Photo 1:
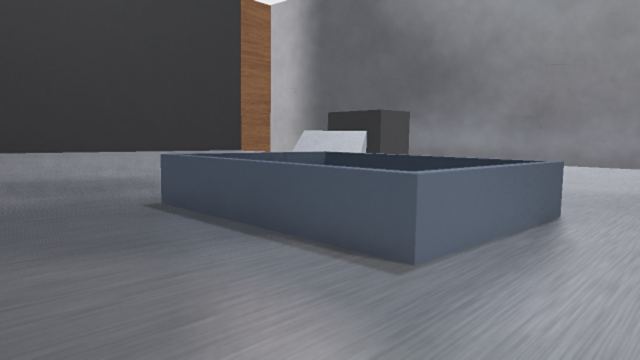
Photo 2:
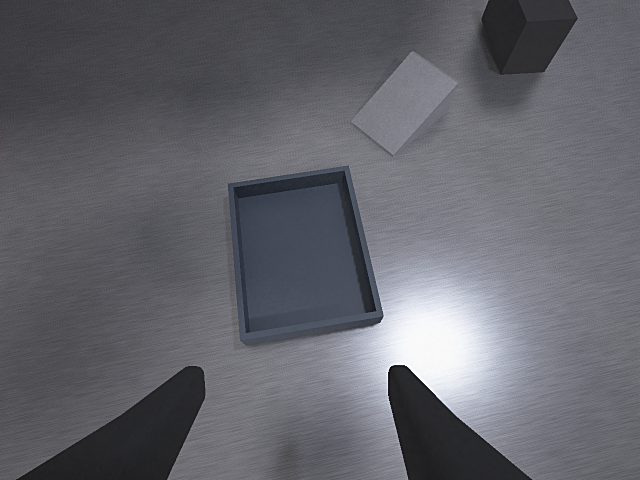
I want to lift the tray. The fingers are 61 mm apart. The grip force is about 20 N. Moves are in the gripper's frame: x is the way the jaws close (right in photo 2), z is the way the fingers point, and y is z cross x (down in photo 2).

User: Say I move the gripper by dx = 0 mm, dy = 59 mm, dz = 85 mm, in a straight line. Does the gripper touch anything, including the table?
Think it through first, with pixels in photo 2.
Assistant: Path of the gripper's tip: [296, 382] to [310, 396]
Height above the table: 131 mm to 27 mm
Nothing is in the way.
Answer: No.
